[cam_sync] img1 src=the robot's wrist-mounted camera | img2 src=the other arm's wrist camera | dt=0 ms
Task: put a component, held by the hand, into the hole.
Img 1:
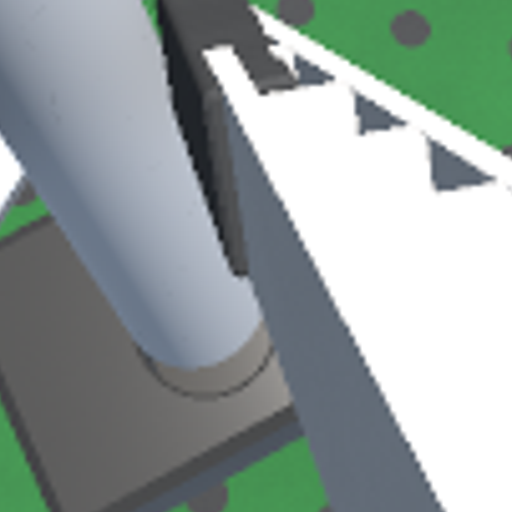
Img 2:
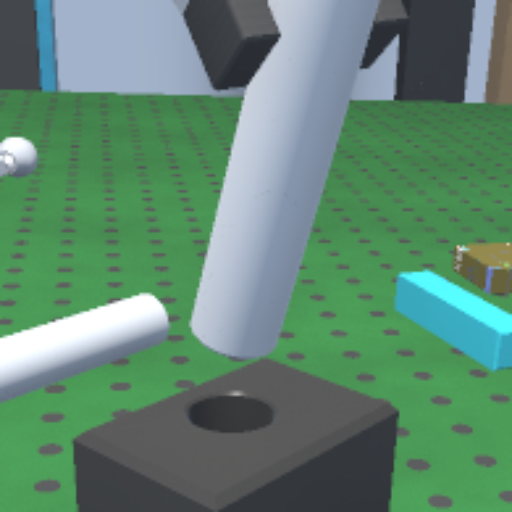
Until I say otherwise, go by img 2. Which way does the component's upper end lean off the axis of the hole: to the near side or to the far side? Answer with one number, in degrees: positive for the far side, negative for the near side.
-10
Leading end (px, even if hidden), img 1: [195, 300]
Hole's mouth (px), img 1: [204, 320]
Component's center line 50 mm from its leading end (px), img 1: [87, 102]
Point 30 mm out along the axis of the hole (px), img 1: [188, 282]
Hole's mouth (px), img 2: [231, 411]
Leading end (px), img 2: [232, 338]
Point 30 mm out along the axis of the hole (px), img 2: [233, 272]
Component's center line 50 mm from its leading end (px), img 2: [297, 96]
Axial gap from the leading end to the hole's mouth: 16.3 mm
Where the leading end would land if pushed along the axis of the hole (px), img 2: [231, 411]
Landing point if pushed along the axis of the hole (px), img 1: [203, 319]
